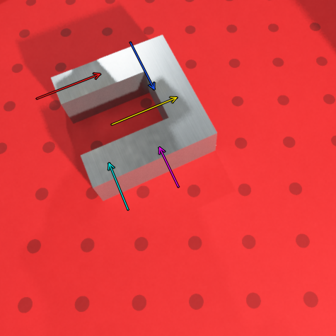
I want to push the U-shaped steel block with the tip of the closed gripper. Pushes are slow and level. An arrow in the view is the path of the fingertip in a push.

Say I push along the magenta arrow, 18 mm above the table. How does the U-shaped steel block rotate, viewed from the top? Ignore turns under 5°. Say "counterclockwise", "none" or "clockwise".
none

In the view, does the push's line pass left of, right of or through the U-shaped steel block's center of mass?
Through it

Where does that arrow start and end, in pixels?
From [178, 186] to [159, 147]
